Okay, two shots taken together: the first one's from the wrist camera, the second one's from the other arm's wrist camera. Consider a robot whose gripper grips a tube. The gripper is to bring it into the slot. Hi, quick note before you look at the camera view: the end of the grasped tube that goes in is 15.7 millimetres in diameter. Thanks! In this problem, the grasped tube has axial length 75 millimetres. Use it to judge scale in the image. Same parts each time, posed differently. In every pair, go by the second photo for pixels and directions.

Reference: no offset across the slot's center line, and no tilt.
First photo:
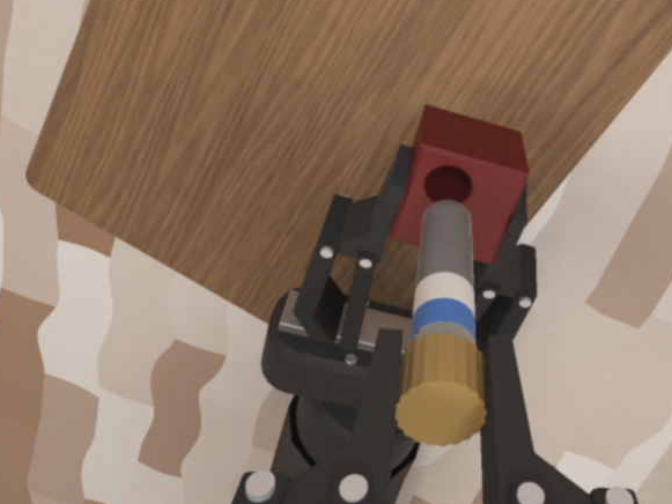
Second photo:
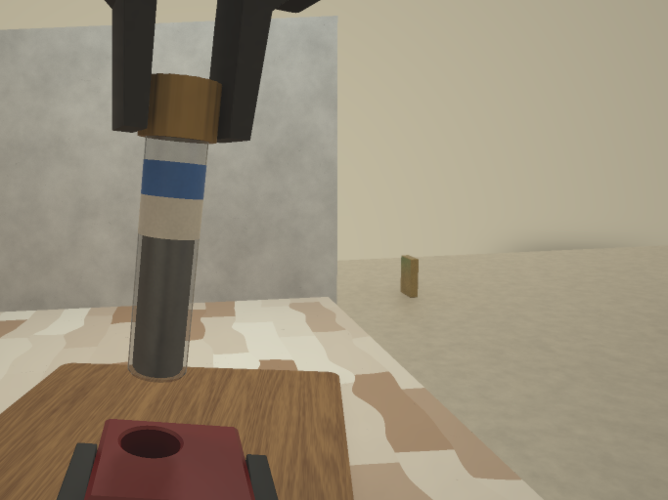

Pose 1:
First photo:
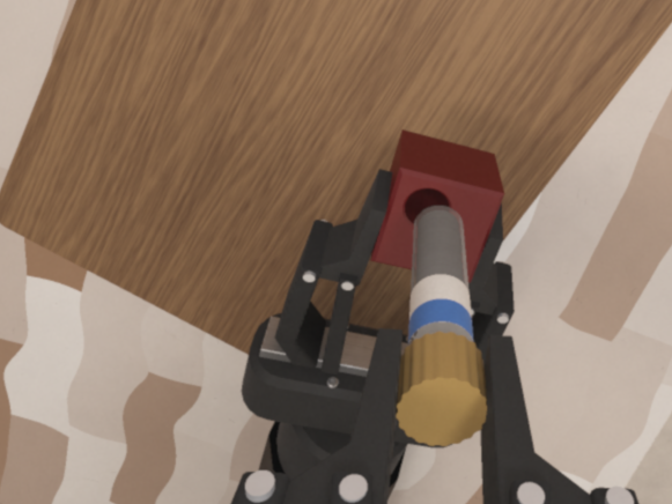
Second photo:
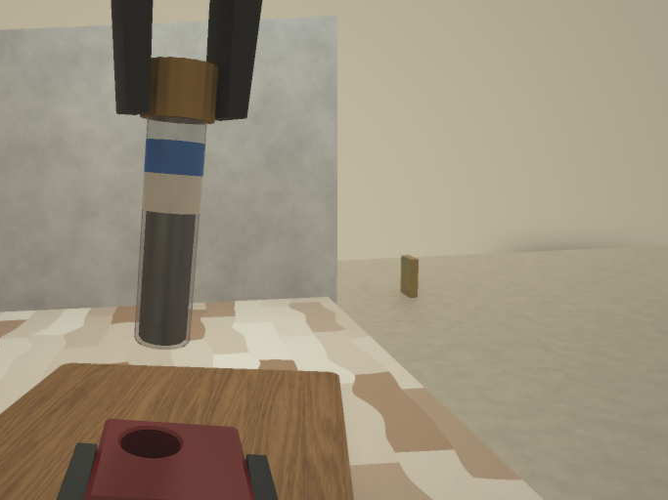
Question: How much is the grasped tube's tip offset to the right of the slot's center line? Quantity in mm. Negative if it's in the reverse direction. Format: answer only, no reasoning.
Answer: +0.6

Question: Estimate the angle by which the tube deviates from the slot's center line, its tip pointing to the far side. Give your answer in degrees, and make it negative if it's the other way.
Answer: 0

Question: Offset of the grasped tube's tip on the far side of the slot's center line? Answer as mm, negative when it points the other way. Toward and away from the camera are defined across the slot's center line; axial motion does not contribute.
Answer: +9.6

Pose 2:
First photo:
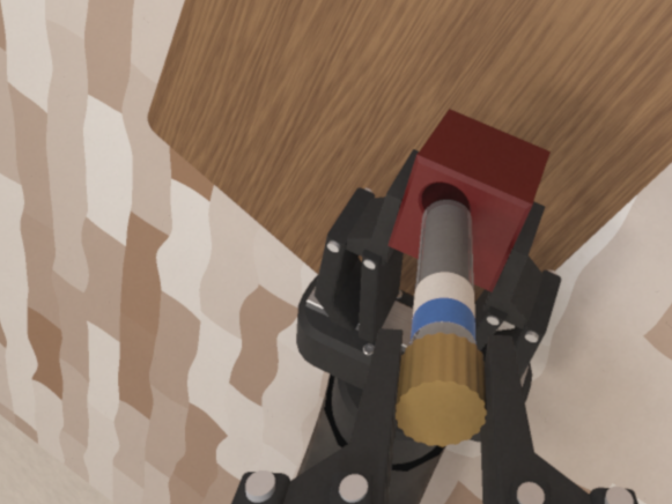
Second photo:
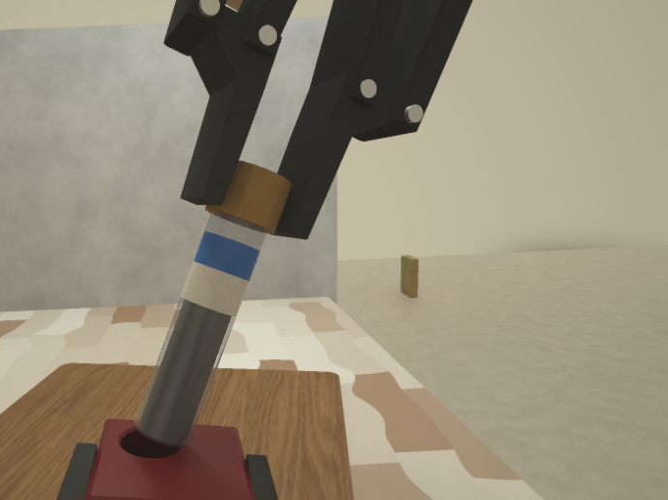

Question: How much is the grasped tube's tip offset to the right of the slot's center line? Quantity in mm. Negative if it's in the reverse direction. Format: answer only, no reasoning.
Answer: +2.7

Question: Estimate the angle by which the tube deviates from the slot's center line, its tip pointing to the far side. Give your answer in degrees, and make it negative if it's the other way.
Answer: -8

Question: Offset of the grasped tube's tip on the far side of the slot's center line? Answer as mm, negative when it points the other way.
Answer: -2.2
